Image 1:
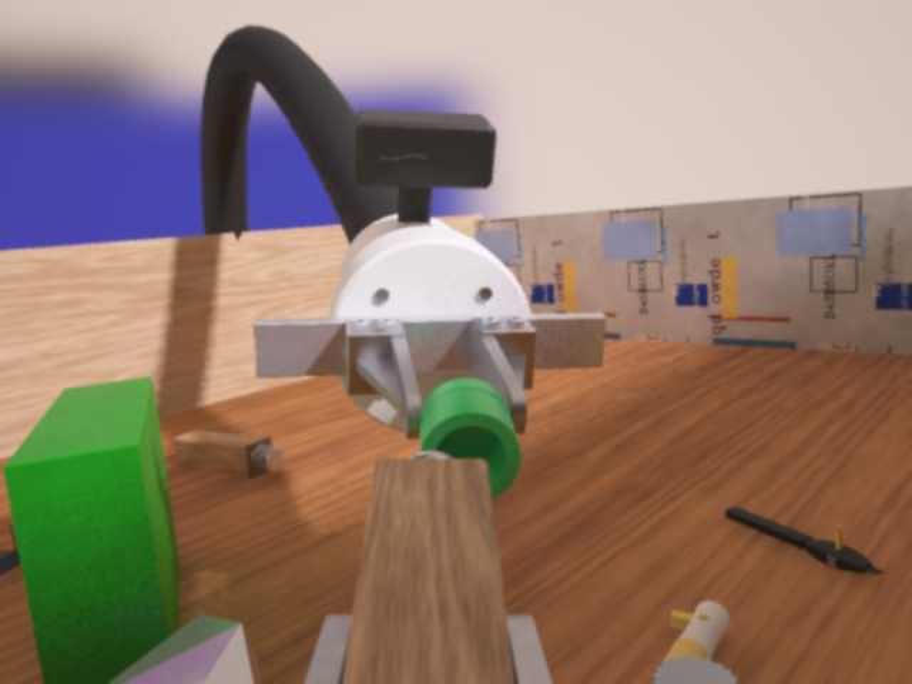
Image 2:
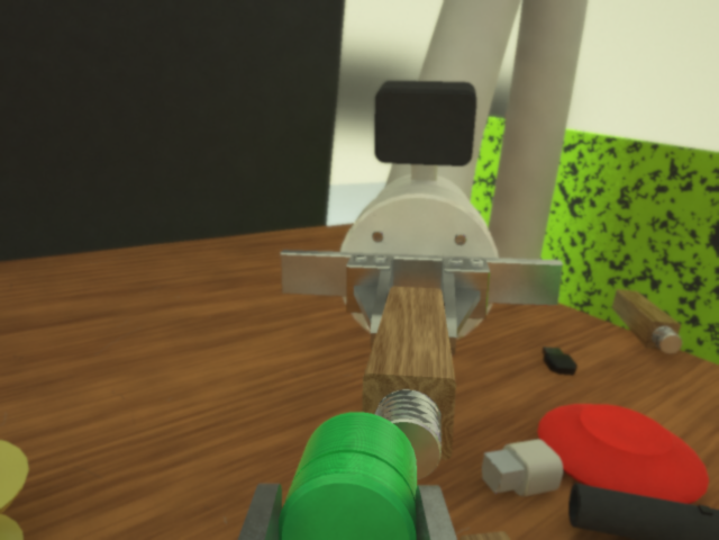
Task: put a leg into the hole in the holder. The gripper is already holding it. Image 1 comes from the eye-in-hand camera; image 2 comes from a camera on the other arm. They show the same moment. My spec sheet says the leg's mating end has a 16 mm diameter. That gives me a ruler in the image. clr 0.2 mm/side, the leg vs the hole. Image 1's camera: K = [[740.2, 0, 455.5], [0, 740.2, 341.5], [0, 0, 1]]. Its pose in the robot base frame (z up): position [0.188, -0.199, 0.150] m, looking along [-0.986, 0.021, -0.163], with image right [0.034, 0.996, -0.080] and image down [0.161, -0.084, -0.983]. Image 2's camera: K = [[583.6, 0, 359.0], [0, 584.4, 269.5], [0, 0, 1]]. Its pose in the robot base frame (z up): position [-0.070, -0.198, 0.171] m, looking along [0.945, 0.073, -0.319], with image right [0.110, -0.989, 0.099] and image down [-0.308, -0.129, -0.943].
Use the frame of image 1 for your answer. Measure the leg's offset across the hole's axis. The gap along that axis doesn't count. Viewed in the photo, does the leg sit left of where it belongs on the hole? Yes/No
Yes
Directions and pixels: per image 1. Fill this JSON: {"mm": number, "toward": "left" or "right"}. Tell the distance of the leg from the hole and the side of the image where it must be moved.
{"mm": 9.1, "toward": "right"}
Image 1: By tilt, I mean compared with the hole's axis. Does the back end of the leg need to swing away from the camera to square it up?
Yes
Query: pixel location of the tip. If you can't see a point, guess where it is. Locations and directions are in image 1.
(430, 484)
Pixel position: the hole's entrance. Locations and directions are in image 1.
(470, 459)
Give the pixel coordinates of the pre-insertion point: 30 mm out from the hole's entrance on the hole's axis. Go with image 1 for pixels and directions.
(480, 529)
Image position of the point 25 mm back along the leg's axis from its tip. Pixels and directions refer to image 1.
(430, 537)
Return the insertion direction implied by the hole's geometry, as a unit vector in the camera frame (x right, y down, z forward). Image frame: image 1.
[-0.04, -0.28, 0.96]
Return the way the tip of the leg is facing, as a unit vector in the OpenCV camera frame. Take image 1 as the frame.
[-0.03, -0.19, 0.98]
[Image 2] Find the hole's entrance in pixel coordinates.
(359, 465)
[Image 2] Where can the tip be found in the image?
(405, 451)
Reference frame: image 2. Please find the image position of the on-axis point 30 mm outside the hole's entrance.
(371, 403)
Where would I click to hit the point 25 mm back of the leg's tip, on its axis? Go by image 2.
(409, 395)
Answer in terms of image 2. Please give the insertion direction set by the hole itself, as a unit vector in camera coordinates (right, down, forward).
[-0.10, 0.19, -0.98]
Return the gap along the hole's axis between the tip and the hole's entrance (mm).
9.3
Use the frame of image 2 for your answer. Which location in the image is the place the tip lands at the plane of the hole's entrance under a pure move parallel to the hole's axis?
(404, 474)
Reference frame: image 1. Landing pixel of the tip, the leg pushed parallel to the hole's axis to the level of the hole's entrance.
(430, 465)
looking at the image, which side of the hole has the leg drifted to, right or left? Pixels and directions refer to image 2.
right
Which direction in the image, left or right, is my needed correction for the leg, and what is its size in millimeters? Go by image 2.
Left, 9.1 mm
